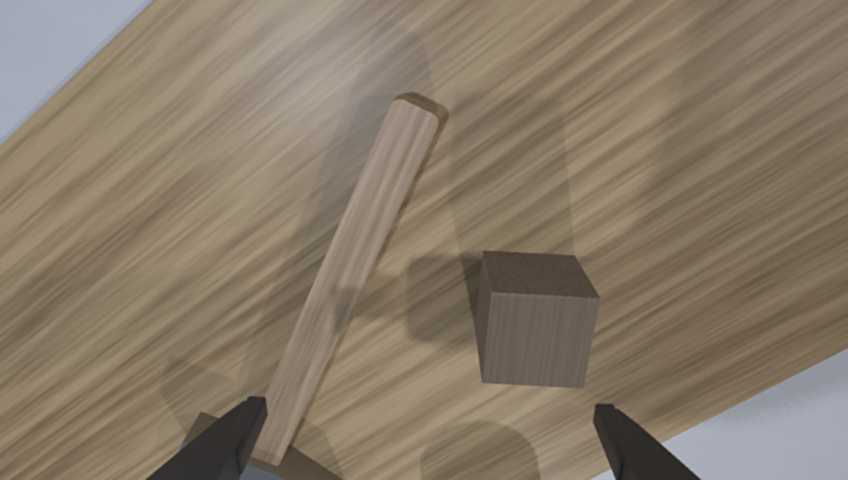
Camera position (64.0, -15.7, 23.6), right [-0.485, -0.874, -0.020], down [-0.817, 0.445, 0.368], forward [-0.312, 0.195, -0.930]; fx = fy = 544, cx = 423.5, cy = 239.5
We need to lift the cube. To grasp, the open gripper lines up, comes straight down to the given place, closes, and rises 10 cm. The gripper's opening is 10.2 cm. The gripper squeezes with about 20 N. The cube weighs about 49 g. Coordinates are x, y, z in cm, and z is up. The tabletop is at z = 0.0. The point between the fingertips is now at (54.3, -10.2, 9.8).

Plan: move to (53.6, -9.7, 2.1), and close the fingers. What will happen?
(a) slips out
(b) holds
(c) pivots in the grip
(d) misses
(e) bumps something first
e

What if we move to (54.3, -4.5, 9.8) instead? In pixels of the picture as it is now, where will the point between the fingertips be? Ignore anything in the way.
(279, 474)

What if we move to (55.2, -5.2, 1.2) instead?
(329, 315)

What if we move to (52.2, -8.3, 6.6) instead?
(413, 413)

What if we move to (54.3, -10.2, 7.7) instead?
(430, 370)
